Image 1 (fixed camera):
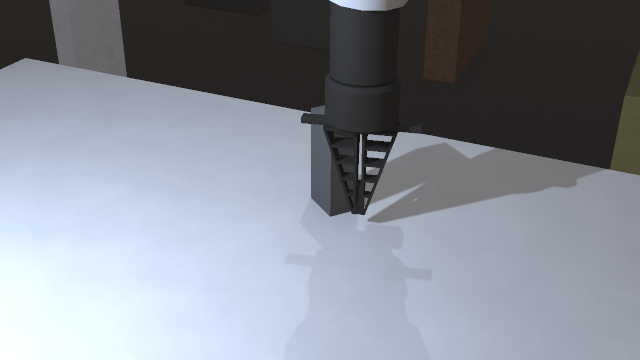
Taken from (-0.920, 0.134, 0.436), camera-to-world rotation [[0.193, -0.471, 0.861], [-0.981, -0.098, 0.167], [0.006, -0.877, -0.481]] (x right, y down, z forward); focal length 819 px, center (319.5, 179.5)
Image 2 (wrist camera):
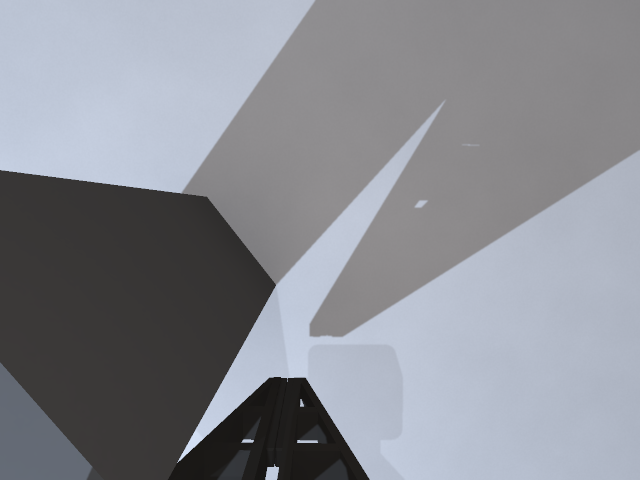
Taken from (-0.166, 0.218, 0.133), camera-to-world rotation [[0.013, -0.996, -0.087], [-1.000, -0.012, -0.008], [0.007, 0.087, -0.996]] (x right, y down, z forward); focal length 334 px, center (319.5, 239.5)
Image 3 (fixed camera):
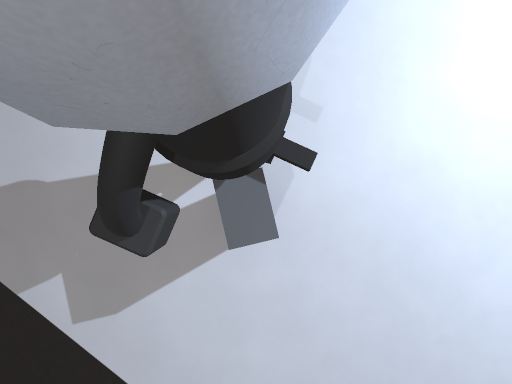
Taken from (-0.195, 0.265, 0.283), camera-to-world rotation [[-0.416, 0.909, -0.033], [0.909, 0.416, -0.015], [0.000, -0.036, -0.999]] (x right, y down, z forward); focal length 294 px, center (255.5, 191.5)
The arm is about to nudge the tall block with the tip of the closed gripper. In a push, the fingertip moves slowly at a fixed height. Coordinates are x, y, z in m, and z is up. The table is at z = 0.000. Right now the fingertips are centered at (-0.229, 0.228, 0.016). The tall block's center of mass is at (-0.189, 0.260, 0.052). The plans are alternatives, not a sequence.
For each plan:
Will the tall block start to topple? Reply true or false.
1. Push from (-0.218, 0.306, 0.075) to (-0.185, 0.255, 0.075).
true
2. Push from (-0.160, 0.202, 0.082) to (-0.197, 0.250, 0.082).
true
